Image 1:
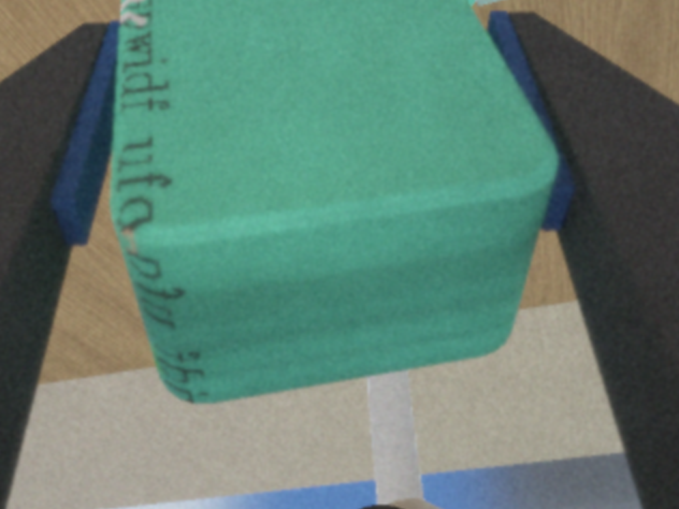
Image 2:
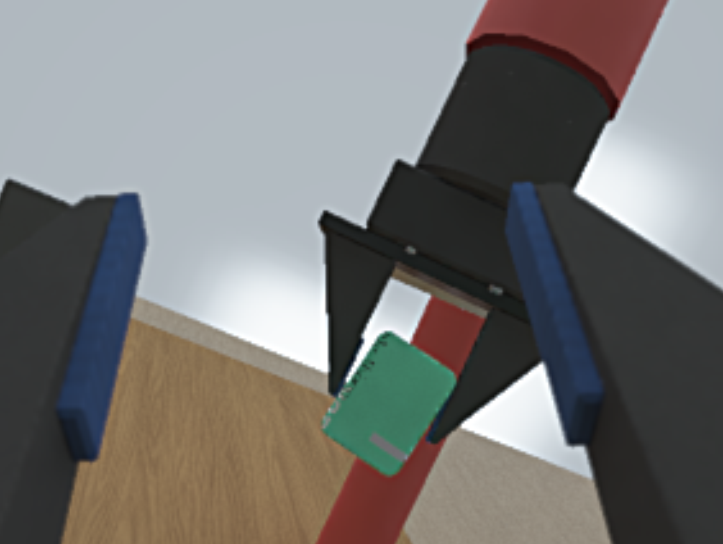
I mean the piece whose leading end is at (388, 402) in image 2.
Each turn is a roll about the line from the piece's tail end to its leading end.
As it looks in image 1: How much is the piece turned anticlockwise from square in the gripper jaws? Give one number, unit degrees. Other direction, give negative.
8.3

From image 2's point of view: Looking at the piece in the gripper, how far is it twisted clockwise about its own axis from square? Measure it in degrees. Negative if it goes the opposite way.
8.3

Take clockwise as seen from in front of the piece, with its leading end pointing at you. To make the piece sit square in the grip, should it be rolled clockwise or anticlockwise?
Anticlockwise

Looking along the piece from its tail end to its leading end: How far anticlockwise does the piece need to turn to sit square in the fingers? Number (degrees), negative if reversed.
-8.3

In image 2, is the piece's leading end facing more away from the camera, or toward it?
Toward
